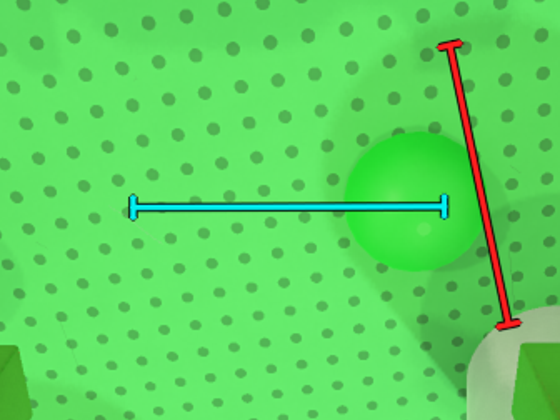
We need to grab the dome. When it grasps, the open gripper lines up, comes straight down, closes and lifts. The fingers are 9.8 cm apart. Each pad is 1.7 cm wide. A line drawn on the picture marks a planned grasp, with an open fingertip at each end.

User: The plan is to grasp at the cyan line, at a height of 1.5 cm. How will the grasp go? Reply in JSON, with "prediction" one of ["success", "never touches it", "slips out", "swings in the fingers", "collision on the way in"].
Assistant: {"prediction": "collision on the way in"}
